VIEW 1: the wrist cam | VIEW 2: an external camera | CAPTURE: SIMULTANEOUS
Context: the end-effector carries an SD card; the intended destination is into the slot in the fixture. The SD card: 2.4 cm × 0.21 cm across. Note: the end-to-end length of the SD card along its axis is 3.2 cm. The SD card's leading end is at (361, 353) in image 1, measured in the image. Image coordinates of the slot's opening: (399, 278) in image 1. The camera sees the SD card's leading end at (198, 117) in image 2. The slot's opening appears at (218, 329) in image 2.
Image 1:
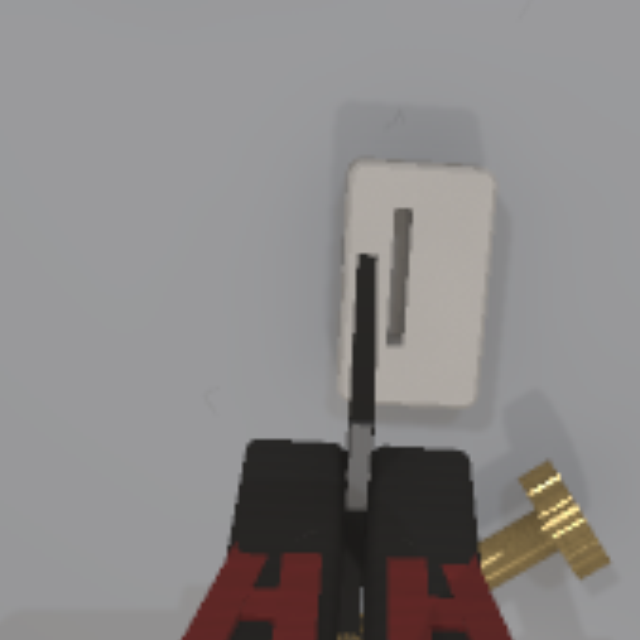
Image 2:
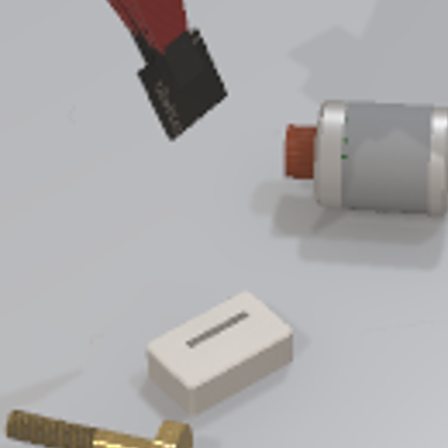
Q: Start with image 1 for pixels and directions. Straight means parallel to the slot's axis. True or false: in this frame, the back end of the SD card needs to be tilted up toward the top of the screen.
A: True
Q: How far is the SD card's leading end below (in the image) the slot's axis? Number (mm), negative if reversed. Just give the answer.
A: -4.0
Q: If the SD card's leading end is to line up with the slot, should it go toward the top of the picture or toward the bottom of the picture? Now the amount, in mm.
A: Down, 4.0 mm
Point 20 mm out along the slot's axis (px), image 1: (406, 296)
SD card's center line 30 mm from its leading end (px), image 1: (354, 523)
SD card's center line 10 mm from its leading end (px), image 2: (189, 96)
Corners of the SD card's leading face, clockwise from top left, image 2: (168, 139), (224, 92), (228, 95), (172, 142)
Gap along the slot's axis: 83.6 mm
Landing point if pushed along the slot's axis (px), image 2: (209, 309)
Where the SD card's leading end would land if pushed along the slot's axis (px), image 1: (347, 256)
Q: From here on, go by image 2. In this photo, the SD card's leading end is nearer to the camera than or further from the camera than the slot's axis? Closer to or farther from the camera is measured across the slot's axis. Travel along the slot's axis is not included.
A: Further
